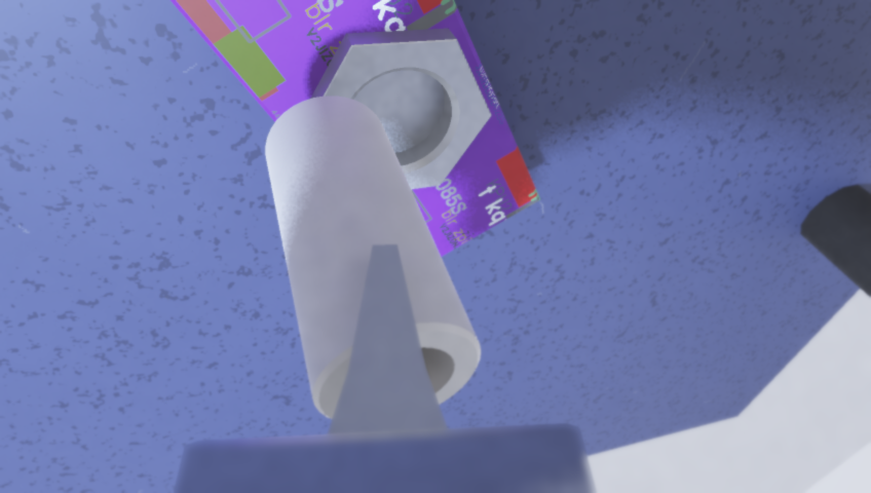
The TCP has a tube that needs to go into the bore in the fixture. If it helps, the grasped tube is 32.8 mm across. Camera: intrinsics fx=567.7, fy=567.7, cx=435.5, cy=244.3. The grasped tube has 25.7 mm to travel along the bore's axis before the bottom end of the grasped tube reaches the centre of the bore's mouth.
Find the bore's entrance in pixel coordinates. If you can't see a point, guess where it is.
[401, 124]
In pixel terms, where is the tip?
[327, 149]
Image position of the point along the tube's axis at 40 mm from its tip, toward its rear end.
[360, 252]
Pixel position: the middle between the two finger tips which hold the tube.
[386, 318]
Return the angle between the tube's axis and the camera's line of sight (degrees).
37°
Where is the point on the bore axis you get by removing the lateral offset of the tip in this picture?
[424, 170]
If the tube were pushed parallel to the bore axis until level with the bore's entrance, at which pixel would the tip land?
[312, 101]
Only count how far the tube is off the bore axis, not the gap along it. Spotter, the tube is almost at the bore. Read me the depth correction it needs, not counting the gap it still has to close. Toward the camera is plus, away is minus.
-20.3 mm
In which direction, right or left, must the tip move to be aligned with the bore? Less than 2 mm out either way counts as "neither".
Right
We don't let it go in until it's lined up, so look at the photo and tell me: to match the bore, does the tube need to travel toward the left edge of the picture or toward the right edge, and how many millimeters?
Toward the right edge, 23.3 mm
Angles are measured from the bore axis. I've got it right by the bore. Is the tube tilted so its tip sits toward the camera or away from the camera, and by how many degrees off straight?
Tip toward the camera, 2°
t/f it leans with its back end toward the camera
false
